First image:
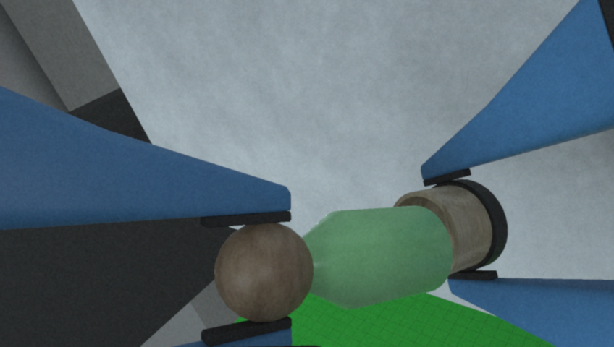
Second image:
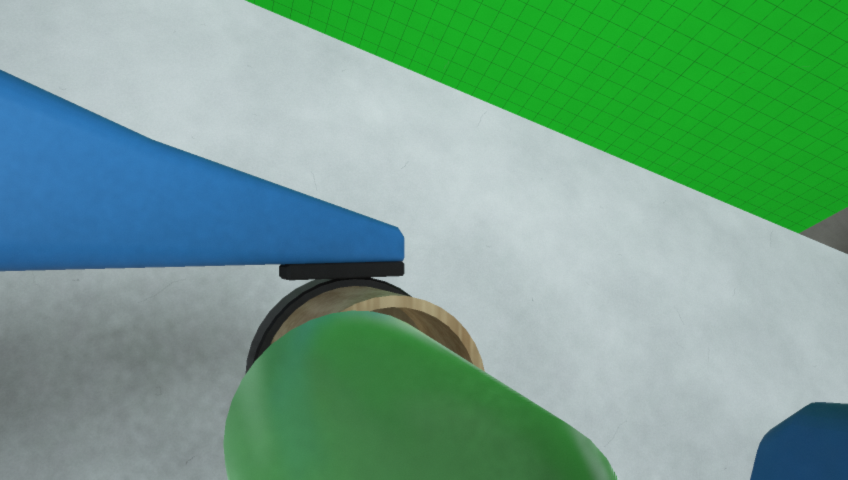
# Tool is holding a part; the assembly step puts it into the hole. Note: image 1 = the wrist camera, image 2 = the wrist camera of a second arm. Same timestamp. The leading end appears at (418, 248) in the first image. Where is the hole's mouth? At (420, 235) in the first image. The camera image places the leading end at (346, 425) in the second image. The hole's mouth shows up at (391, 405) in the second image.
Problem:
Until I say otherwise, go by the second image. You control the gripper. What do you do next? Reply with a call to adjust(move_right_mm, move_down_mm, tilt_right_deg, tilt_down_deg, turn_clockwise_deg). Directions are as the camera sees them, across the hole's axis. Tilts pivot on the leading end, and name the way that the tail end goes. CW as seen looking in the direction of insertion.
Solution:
adjust(9.7, 2.3, 0, -6, 0)

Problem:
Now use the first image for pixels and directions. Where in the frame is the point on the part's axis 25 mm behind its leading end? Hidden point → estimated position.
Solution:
(350, 257)

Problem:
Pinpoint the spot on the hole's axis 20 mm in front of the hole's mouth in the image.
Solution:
(375, 247)

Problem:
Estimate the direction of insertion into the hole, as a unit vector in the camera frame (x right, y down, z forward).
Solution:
[0.83, -0.10, 0.55]

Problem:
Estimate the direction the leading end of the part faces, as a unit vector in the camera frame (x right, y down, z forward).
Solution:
[0.85, 0.00, 0.53]

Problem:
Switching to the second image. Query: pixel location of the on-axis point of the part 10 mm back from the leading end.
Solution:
(377, 469)

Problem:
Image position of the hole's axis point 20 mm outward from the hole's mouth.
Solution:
(461, 457)

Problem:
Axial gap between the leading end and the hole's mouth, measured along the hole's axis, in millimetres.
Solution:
12.5 mm

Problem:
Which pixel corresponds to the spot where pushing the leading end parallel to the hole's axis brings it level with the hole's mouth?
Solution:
(319, 395)

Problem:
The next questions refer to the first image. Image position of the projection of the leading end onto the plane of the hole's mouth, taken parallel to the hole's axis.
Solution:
(446, 239)

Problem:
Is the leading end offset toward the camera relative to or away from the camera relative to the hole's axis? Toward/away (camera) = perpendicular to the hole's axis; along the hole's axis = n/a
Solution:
toward

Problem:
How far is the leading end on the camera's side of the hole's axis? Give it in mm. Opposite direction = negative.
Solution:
+9.3

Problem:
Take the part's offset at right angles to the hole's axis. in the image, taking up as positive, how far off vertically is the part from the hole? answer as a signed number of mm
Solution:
-3.5 mm
